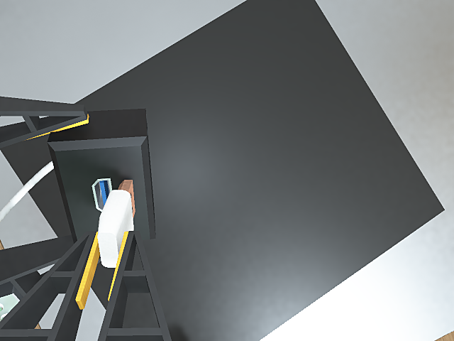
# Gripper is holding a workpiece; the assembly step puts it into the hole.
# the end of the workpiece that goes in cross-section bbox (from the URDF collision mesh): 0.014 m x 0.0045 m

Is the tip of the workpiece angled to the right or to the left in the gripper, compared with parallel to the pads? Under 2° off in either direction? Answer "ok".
ok
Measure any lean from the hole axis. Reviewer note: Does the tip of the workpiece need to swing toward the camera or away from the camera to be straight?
The tip needs to swing 3° toward the camera.
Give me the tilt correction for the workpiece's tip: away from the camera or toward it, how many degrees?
Toward the camera, 3°
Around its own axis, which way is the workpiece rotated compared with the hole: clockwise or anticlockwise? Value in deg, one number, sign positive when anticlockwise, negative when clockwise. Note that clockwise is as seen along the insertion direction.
-1
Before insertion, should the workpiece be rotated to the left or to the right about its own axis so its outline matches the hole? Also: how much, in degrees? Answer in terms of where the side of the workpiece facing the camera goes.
left, 1°
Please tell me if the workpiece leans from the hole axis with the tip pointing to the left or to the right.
right
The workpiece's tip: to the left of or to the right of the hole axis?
right
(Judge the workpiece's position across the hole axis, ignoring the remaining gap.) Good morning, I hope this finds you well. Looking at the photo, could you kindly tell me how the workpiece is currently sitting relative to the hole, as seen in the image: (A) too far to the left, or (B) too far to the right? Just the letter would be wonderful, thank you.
B
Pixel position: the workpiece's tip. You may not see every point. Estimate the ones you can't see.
[127, 195]
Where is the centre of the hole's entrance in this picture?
[103, 196]
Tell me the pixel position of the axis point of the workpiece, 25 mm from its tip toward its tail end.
[110, 244]
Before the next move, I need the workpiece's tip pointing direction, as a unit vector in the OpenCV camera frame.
[0.00, -0.52, 0.85]
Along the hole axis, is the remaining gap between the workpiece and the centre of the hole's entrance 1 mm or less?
yes
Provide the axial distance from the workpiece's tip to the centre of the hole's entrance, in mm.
0.9 mm
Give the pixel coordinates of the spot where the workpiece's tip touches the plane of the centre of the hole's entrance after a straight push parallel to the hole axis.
[127, 193]
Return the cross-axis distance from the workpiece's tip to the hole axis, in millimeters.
8.3 mm
